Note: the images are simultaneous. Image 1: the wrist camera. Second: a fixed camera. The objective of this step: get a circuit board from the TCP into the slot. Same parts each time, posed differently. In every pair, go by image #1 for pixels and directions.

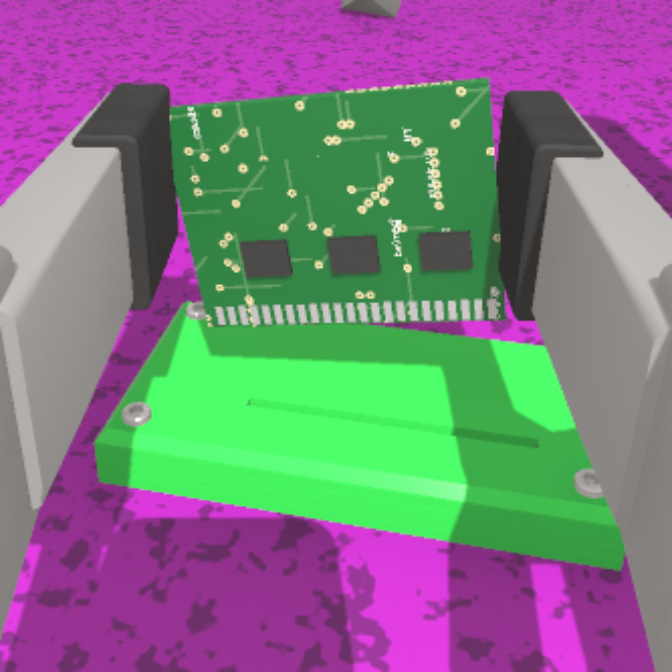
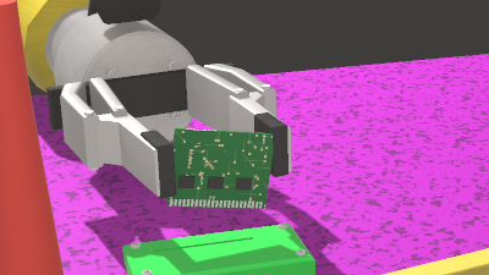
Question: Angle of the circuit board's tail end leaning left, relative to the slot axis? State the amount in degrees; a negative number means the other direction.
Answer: 9
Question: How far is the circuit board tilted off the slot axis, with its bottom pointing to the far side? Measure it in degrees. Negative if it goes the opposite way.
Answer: 0
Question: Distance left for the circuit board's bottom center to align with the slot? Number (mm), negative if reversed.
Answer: -6.8
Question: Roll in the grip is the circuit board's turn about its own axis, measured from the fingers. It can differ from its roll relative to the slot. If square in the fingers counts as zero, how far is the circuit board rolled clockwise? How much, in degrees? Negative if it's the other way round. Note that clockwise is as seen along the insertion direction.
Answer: 9
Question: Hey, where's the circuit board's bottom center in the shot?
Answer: (351,321)
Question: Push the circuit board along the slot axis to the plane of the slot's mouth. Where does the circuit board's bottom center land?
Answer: (348,415)
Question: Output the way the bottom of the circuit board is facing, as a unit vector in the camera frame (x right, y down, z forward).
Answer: [0.16, 0.91, 0.39]

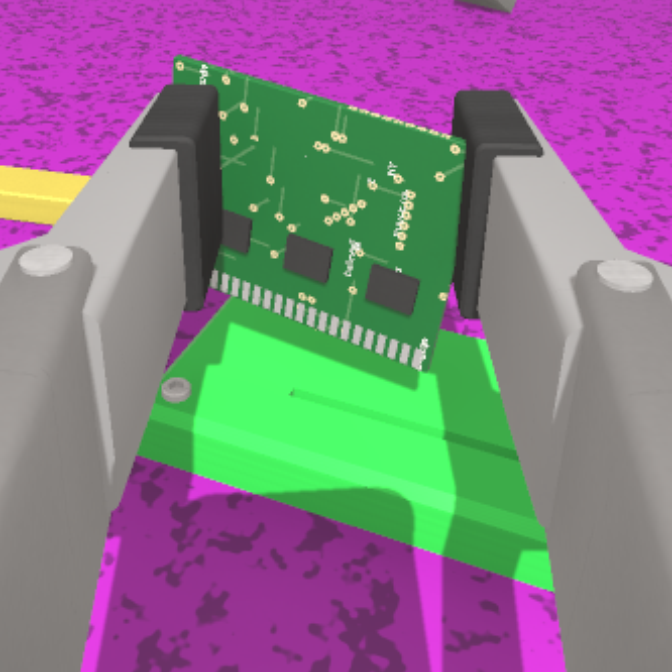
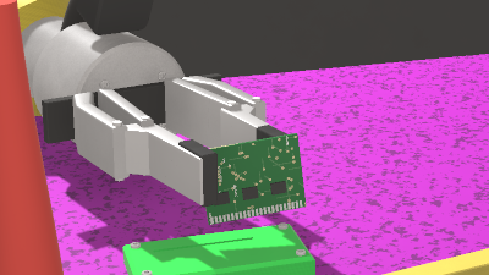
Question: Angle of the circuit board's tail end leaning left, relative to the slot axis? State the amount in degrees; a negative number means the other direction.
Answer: -5
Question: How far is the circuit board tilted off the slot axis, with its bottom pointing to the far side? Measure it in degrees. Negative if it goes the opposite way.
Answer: 2
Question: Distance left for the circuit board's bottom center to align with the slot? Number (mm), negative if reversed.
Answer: -25.2
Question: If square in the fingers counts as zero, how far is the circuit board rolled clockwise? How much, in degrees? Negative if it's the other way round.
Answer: 23
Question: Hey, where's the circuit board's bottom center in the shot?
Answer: (288,315)
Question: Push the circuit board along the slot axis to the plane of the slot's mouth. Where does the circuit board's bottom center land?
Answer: (285,379)
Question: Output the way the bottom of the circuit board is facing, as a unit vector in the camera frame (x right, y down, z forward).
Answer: [-0.13, 0.88, 0.47]

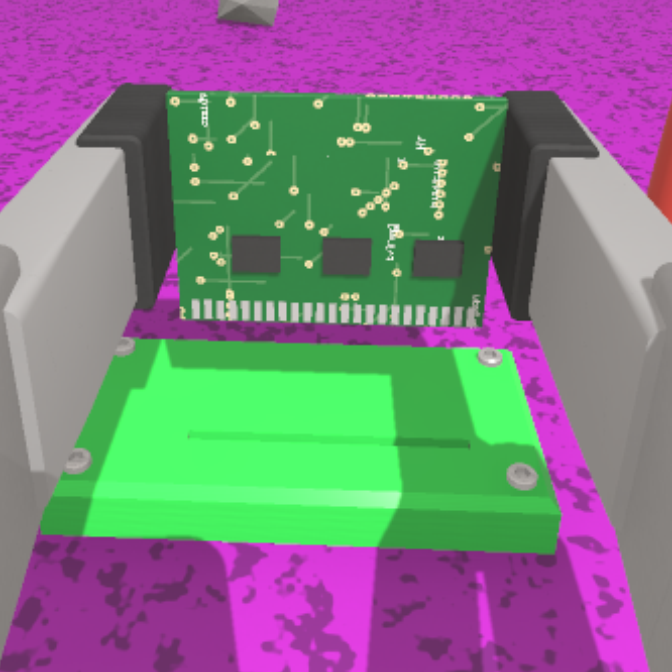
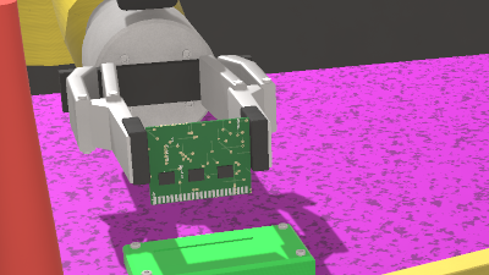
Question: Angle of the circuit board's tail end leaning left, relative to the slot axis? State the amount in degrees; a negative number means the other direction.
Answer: 0
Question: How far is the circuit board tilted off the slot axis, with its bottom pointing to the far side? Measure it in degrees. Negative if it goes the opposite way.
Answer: 0
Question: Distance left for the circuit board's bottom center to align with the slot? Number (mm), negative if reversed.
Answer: 0.0
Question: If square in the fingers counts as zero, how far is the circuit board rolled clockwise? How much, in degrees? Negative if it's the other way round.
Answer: 0
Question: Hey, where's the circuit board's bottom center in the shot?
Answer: (330,321)
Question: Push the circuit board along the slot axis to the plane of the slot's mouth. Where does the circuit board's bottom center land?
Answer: (327,439)
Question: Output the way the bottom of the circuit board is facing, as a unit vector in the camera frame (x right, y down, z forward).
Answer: [-0.01, 0.91, 0.42]

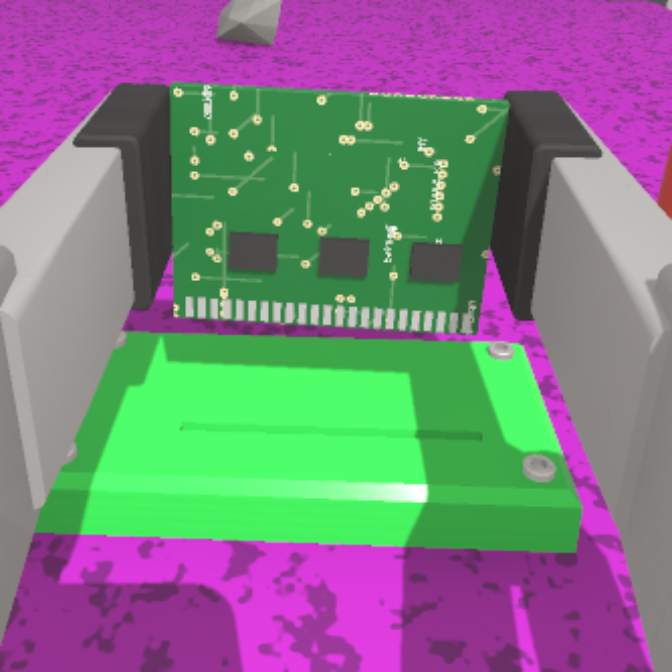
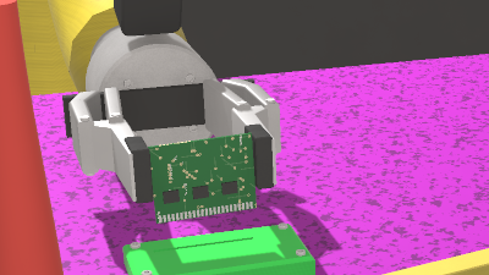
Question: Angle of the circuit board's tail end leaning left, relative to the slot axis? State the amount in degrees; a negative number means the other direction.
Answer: -2
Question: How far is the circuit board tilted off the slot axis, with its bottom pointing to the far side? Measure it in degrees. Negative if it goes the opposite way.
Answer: 0
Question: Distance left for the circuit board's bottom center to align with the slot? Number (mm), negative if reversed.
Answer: -1.3
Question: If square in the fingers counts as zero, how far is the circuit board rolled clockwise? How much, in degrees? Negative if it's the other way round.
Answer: 0
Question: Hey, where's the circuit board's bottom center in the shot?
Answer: (324,324)
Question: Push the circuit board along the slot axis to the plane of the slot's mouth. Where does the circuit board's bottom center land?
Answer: (323,413)
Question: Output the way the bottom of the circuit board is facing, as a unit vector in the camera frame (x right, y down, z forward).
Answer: [-0.04, 0.93, 0.37]

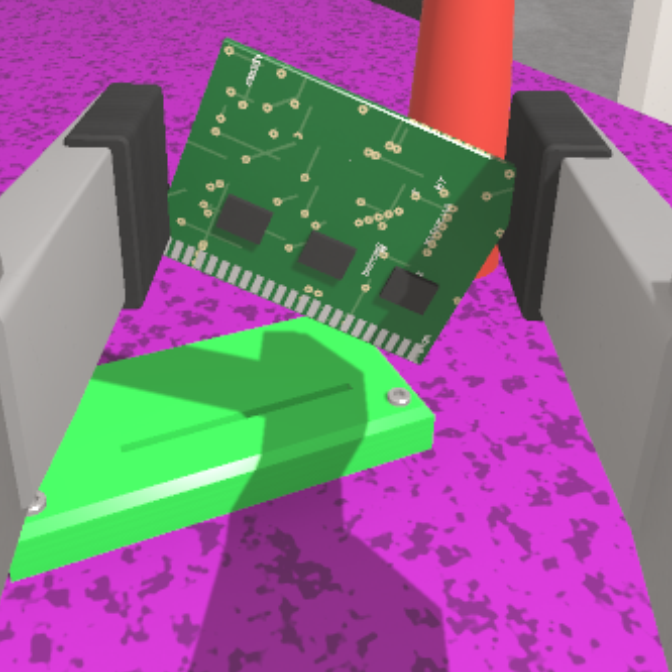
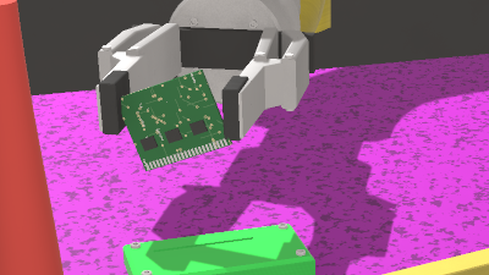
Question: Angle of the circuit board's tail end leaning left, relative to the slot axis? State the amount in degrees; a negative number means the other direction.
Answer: -21
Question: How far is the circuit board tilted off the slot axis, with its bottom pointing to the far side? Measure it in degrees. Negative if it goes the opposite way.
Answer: 8
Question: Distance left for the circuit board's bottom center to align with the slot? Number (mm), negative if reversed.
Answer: 8.3
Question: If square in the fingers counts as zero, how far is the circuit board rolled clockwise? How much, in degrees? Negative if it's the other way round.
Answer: 7
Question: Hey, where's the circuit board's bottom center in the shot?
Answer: (285,305)
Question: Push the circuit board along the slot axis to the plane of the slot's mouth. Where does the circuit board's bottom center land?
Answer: (286,481)
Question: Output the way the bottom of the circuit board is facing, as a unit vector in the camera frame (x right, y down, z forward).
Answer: [-0.37, 0.80, 0.48]

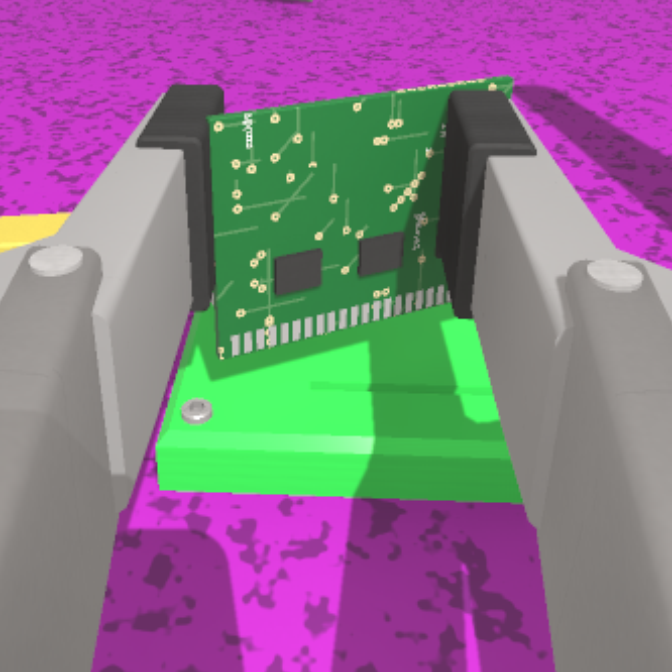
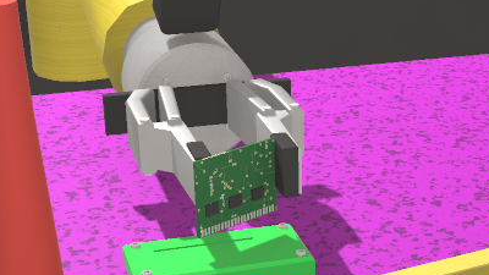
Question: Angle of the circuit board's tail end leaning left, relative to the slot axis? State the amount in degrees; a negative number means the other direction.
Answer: 0
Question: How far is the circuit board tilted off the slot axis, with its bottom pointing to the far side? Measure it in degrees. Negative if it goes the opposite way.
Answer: 0
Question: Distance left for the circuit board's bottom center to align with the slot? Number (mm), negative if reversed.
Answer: -16.8
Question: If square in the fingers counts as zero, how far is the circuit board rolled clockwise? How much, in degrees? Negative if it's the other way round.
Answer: -26
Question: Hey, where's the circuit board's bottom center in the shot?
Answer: (361,322)
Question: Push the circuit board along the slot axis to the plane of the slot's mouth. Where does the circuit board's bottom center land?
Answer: (358,374)
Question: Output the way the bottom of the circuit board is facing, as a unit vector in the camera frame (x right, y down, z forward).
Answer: [-0.01, 0.91, 0.42]
